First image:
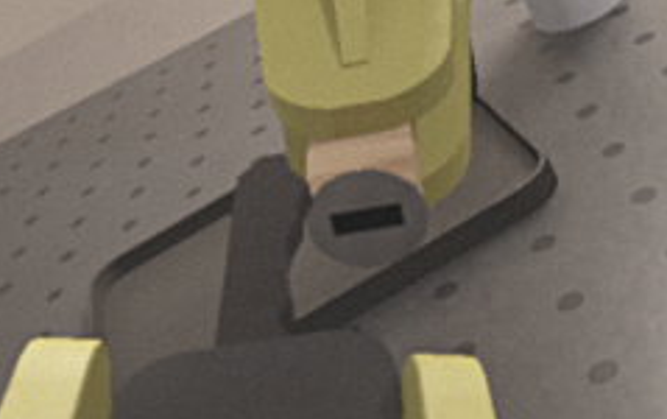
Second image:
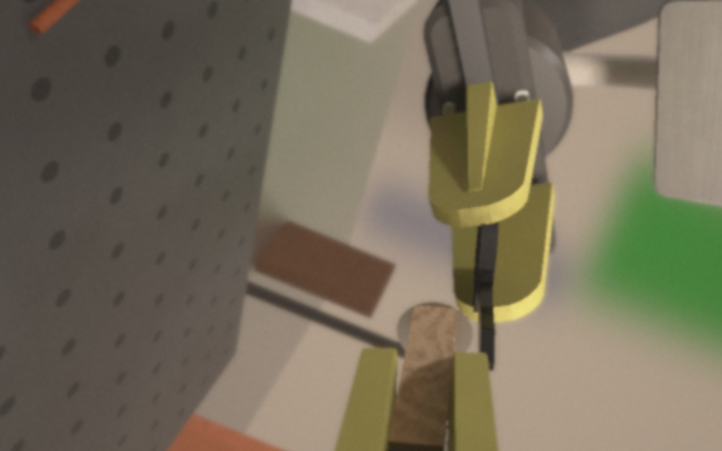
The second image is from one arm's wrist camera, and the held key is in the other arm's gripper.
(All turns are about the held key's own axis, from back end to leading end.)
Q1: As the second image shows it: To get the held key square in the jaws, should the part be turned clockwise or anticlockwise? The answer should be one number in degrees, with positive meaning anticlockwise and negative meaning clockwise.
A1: 16
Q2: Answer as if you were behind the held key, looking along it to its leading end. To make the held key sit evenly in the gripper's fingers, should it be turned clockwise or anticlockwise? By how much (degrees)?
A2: 16° clockwise
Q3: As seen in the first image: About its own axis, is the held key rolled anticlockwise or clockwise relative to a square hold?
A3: Anticlockwise
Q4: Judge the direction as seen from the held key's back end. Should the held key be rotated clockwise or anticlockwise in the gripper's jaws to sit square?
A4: Clockwise
